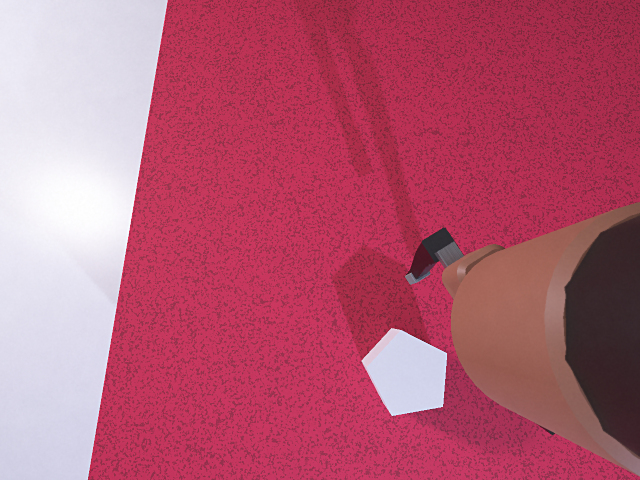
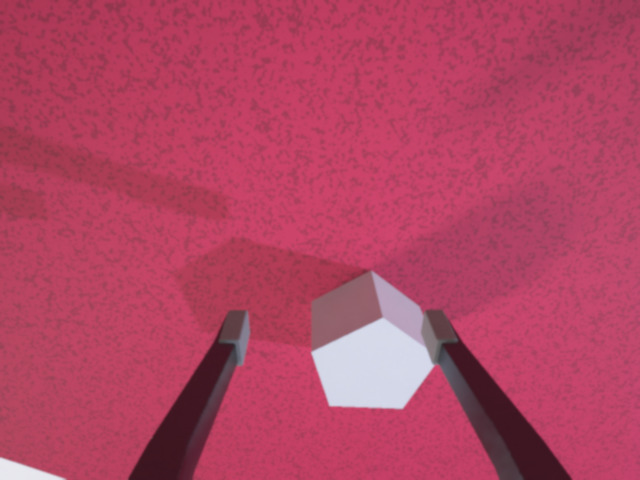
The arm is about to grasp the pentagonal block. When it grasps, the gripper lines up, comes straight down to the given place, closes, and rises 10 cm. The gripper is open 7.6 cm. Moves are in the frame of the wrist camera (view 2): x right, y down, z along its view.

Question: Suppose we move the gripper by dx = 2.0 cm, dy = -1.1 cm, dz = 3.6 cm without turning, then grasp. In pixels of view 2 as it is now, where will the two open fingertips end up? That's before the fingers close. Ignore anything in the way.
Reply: (298, 286) and (440, 286)

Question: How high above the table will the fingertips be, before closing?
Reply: 1.9 cm

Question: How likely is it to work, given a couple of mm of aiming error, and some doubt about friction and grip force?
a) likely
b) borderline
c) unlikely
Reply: c

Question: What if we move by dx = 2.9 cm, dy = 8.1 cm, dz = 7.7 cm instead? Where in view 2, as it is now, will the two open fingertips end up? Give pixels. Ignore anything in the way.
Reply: (316, 423) and (435, 422)

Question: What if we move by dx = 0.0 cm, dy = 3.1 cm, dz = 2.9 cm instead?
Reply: (259, 370) and (407, 370)

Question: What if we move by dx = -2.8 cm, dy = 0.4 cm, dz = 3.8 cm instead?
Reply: (210, 314) and (352, 313)

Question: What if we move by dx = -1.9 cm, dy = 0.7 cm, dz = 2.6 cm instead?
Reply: (221, 324) and (371, 324)
